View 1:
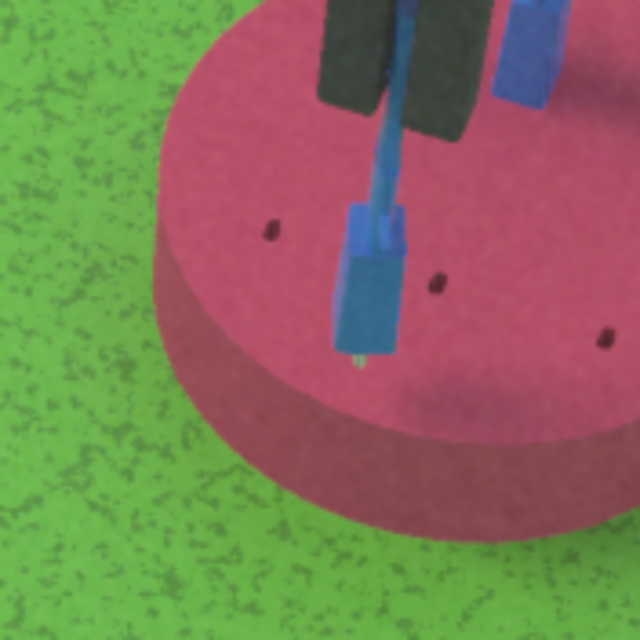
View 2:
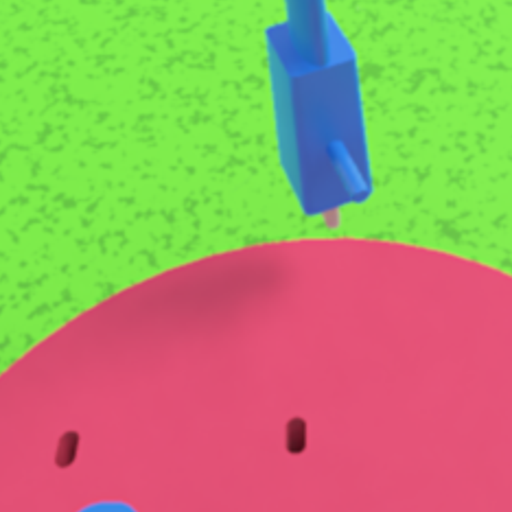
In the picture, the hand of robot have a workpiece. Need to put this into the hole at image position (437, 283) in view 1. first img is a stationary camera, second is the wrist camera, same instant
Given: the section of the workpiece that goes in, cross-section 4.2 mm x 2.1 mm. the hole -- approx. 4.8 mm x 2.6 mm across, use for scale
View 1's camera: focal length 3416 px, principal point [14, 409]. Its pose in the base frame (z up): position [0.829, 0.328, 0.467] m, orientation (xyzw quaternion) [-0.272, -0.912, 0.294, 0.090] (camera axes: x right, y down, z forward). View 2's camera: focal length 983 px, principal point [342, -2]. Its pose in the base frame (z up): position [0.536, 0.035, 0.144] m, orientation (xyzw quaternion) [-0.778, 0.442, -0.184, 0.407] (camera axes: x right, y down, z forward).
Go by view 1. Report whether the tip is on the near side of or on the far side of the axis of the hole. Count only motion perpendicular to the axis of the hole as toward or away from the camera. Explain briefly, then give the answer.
View 1: tip at [359, 357], hole at [437, 283]
View 2: tip at [330, 218], hole at [296, 435]
Let g be the gap along the axis, d the offset away from view 1's camera, and s the offset to the right in view 1
s ≈ -10.5 mm
In view 1 it looks -13.3 mm out along the axis: 0.62 g + 0.78 d + 0.01 s = -13.3
In view 2 it looks 25.9 mm out along the axis: 0.5 g - 0.87 d - 0.01 s = 25.9
Solving: g = 9.3 mm, d = -24.3 mm
Final answer: Near side
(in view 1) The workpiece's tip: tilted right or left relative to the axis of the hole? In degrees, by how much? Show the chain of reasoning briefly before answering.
Tip at [359, 357]
50 mm back along its center line: [389, 150]
If it were straight, that would be at [389, 150]
The difference has a component of 0.0 px right
At about 6.94 px/mm, that's 0.0 / 6.94 = 0.0 mm
Its top leans asin(0.0 / 50) = 0° that way
Final answer: 0 degrees
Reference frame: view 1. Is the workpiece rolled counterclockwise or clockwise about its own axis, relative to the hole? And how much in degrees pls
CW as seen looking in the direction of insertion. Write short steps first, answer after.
Across its tip, its midline runs from [352, 357] to [365, 357]
Matched to the hole, that would run from [353, 355] to [365, 359]
So it's rolled about 20° counterclockwise
Final answer: 20 degrees counterclockwise
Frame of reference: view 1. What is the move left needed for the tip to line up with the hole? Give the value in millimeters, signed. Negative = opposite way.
-10.5
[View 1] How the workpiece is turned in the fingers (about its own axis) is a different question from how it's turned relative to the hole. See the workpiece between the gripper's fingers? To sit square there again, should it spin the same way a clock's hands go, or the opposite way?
It should spin the same way as a clock's hands, by 20°.
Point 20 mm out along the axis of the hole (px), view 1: [451, 205]
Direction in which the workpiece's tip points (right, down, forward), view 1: [0.00, 0.58, 0.81]
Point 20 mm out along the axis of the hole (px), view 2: [277, 340]
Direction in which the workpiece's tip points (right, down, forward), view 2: [0.07, 0.80, 0.60]
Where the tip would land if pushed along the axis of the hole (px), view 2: [335, 261]
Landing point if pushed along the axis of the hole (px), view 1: [354, 393]
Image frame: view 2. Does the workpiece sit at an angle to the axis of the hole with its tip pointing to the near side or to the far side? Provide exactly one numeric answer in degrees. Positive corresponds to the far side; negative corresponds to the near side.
0
